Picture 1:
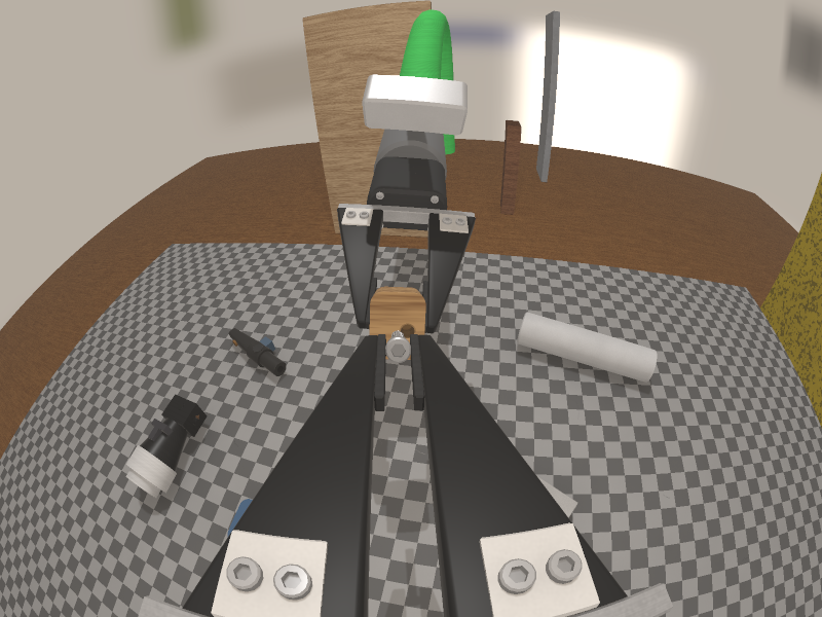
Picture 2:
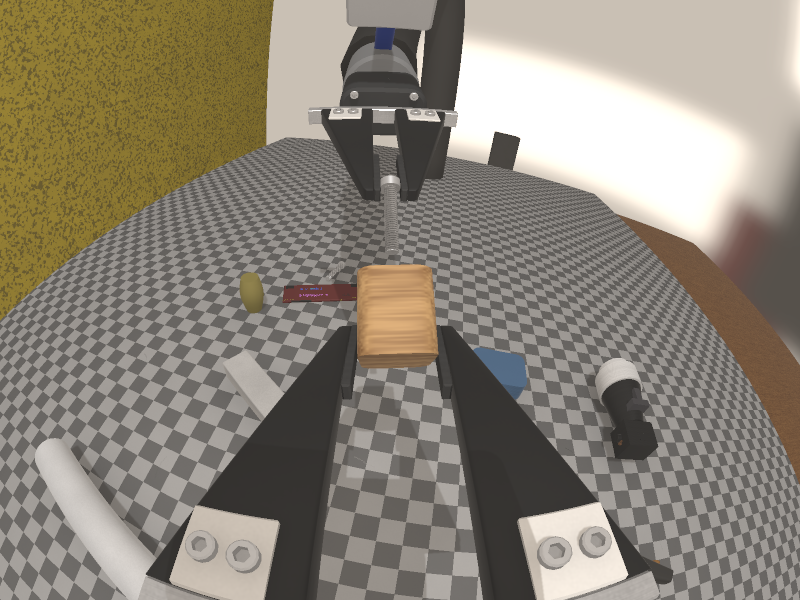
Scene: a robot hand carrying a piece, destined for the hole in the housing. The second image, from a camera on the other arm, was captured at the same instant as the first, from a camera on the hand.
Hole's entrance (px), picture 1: [407, 331]
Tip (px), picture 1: [397, 336]
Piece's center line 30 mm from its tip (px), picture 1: [398, 350]
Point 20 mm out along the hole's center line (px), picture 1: [409, 343]
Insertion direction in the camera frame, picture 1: [-0.04, -0.14, 0.99]
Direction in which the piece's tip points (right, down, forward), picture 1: [-0.04, -0.05, 1.00]
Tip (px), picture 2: [392, 252]
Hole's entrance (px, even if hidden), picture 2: [380, 285]
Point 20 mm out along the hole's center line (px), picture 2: [379, 233]
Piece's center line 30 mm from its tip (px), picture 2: [390, 180]
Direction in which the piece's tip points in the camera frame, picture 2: [0.03, 0.97, -0.24]
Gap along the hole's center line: 12.1 mm
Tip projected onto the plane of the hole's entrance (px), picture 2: [393, 285]
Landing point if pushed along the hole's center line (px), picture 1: [397, 330]

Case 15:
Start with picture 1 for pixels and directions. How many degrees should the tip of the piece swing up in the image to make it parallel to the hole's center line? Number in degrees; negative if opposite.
5

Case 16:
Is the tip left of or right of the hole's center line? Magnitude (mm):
Left, 4.2 mm

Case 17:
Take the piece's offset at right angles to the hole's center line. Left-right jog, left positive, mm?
-4.2 mm

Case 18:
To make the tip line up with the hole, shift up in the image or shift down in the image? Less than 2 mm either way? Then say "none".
none
